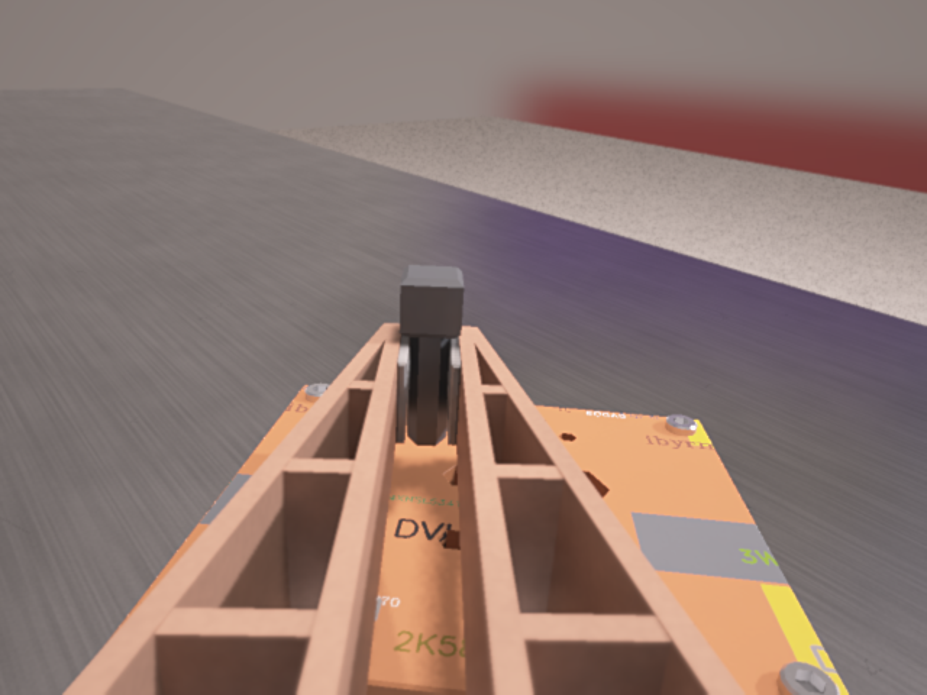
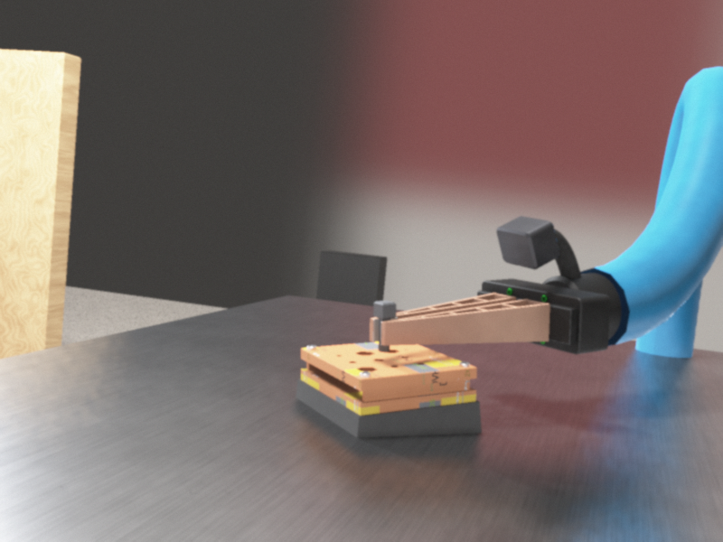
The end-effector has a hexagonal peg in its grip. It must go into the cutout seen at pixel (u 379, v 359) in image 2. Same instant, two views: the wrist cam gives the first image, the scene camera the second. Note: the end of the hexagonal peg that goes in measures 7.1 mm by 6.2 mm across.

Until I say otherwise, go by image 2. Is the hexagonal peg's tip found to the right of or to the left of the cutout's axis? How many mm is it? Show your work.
Tip at [384, 351], cutout at [379, 359]
Gap along the axis ≈ 6.8 mm
Pushed straight in, it lands at [383, 362]
Its miss has a component of 4.7 px to the right
Scale that way ≈ 1.62 px/mm
Offset = 4.7 / 1.62 = 2.9 mm
Answer: 2.9 mm right
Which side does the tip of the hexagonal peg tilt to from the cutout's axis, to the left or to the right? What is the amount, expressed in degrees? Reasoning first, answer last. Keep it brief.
Tip at [384, 351]
30 mm back along its center line: [384, 303]
If it were straight, that would be at [384, 303]
The difference has a component of 0.0 px to the right
At about 1.64 px/mm, that's 0.0 / 1.64 = 0.0 mm
Its tail end leans asin(0.0 / 30) = 0° that way
Answer: 0°
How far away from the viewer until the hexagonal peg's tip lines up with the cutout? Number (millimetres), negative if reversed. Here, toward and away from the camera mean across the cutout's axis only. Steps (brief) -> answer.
Image 2: tip at [384, 351], cutout at [379, 359]
Image 1: tip at [426, 438], cutout at [464, 475]
Let g be the gap along the axis, d the offset away from image 2's camera, and s the offset to the right in image 2
s ≈ 2.9 mm
In image 2 it looks 5.1 mm out along the axis: 0.98 g + 0.22 d = 5.1
In image 1 it looks -7.2 mm across the axis (right is positive): 0.86 d - 0.5 s = -7.2
Solving: g = 6.7 mm, d = -6.7 mm
Answer: +6.7
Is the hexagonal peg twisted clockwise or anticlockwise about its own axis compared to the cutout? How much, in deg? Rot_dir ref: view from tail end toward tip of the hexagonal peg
7° anticlockwise
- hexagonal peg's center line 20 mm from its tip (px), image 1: [430, 334]
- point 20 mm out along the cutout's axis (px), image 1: [470, 376]
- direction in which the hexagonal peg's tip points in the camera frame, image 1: [-0.06, 0.93, 0.36]
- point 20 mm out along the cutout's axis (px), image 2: [379, 328]
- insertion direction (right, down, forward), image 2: [-0.01, 0.99, 0.12]
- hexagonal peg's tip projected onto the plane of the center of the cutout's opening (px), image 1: [425, 470]
